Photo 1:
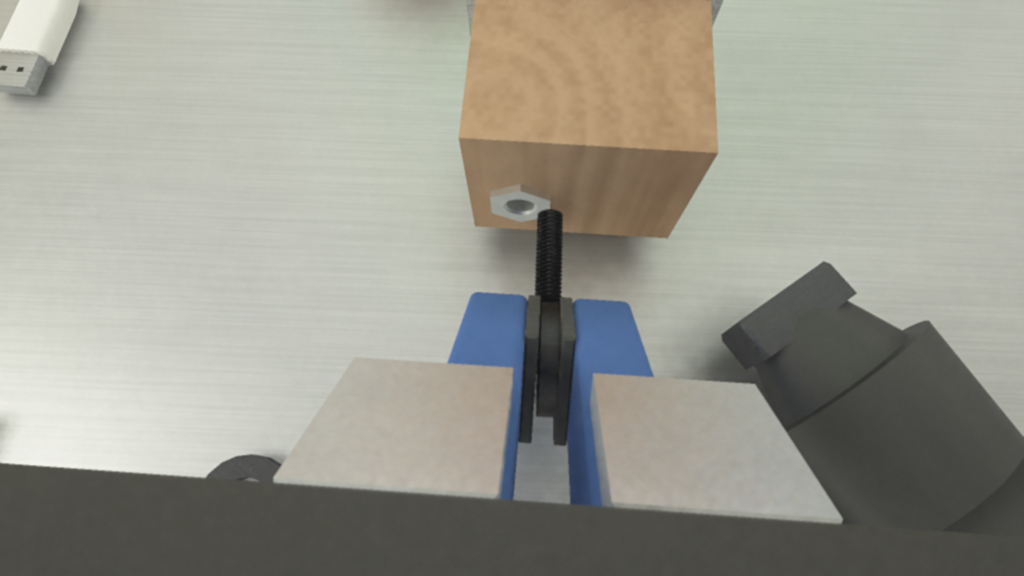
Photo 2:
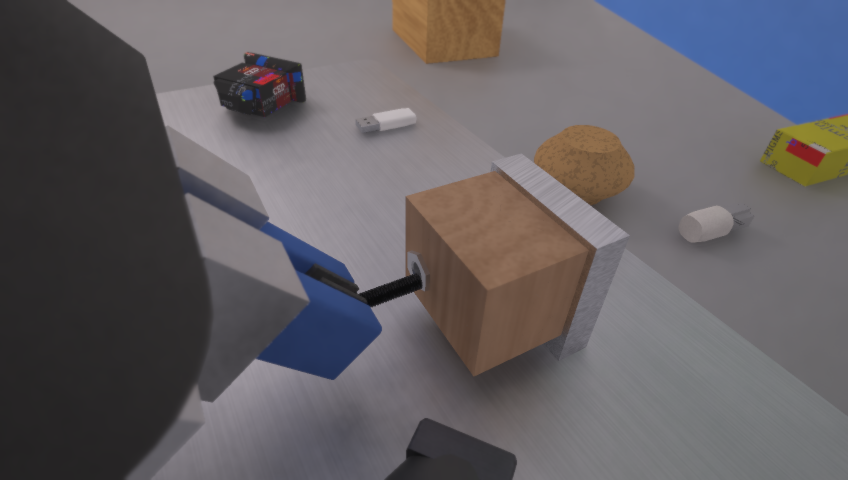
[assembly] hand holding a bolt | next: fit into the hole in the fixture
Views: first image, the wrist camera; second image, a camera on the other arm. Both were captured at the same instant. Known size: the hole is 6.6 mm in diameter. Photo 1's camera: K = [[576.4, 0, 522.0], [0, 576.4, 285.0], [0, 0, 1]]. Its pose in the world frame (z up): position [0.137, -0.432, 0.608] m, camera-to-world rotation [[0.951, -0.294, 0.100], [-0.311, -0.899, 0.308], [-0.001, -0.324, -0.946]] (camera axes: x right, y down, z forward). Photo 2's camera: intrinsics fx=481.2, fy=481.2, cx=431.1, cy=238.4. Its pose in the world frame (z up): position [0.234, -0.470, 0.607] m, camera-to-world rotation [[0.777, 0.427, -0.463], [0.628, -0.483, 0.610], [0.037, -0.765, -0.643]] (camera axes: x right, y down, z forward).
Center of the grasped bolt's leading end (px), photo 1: [550, 214]
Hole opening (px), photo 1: [520, 207]
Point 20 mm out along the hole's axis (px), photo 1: [514, 289]
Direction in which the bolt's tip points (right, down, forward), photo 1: [0.04, -0.94, 0.35]
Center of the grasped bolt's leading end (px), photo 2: [418, 280]
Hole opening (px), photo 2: [416, 271]
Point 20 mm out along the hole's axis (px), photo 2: [364, 289]
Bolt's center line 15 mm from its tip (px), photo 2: [379, 295]
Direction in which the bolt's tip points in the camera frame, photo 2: [0.86, -0.28, 0.43]
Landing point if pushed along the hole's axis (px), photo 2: [425, 278]
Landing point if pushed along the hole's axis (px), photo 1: [550, 203]
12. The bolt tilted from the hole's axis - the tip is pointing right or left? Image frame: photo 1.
Left
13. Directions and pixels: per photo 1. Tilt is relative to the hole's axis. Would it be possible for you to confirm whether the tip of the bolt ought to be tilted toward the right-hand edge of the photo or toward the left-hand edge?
It ought to be tilted toward the right-hand edge.
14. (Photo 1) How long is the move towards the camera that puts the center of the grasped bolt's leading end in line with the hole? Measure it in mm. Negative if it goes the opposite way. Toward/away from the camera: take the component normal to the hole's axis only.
-2.7
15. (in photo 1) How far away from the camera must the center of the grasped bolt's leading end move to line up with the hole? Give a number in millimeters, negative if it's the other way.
2.7
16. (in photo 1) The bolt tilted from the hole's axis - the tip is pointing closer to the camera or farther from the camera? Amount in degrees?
Farther, 2°
